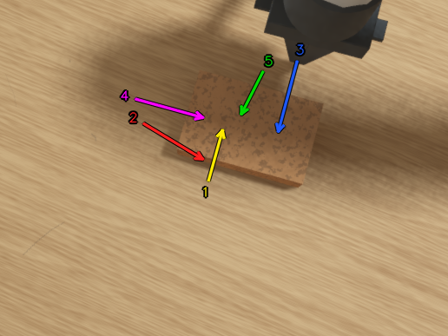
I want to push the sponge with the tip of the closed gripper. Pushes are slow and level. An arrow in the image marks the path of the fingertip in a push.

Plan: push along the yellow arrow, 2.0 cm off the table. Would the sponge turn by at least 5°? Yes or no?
Yes
